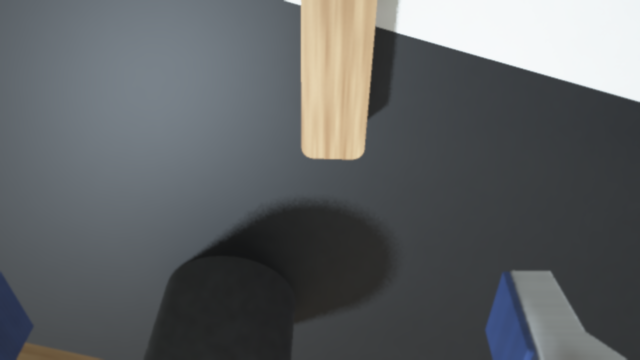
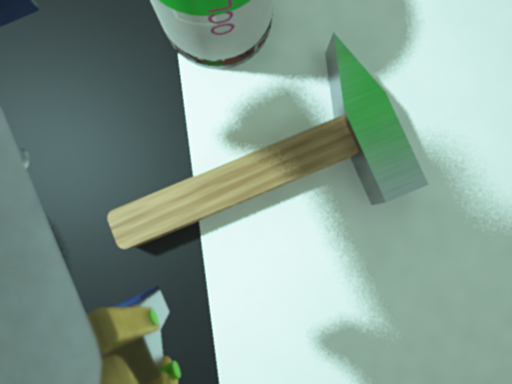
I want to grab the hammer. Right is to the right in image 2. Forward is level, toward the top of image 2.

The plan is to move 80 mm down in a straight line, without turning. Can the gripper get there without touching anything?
Yes
